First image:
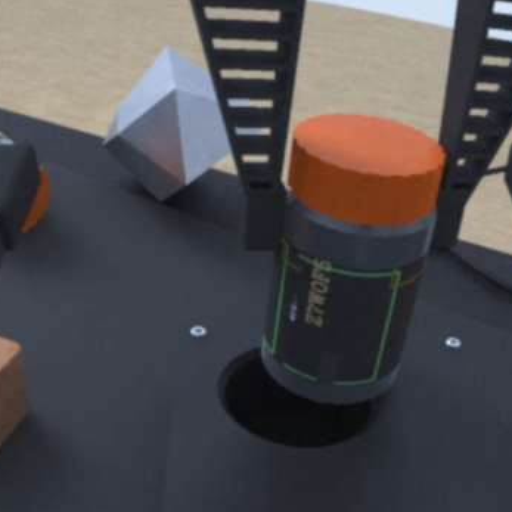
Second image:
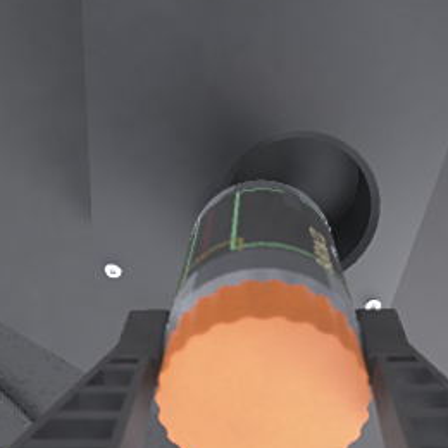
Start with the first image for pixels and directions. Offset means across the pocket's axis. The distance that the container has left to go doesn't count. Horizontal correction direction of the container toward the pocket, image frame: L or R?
L

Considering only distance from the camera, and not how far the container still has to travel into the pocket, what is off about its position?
It is too far from the camera

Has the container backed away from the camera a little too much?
Yes

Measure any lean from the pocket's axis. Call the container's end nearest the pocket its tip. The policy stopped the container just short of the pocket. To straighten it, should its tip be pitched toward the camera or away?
Its tip should be pitched toward the camera.

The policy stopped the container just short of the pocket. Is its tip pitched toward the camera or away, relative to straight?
Its tip is pitched away from the camera.
